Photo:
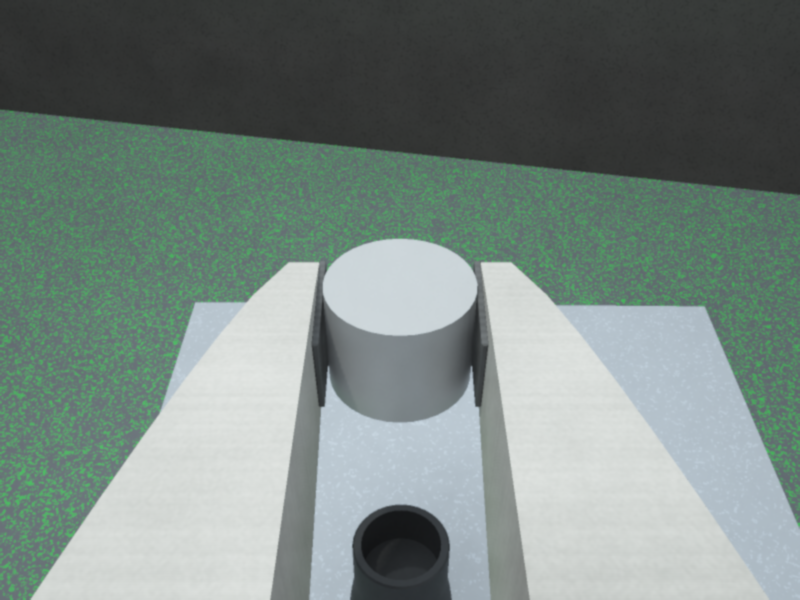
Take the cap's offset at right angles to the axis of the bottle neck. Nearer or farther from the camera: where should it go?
farther
